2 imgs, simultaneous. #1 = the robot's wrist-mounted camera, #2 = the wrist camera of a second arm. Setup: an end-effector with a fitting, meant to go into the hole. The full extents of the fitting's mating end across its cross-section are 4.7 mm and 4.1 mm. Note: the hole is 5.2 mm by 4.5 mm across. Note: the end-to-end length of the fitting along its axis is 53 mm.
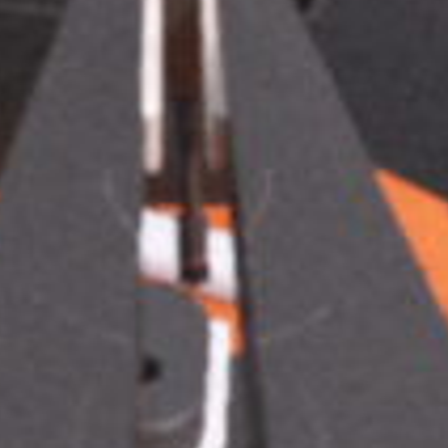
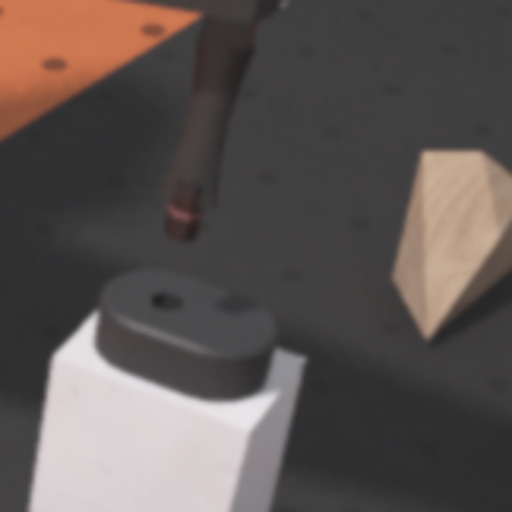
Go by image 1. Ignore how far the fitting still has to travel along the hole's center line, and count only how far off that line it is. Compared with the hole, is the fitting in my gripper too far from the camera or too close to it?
It's too far from the camera.
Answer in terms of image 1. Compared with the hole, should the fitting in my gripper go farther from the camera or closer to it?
It should go closer to the camera.
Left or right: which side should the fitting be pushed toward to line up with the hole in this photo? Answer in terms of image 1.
left
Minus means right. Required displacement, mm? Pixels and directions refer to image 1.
5.7 mm
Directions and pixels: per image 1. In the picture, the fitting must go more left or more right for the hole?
More left
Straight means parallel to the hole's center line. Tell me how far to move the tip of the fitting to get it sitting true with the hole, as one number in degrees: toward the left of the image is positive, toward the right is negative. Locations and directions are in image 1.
5°
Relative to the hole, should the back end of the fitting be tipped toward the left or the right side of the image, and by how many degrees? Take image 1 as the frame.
Toward the right side, 5 degrees
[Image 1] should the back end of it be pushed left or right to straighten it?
right
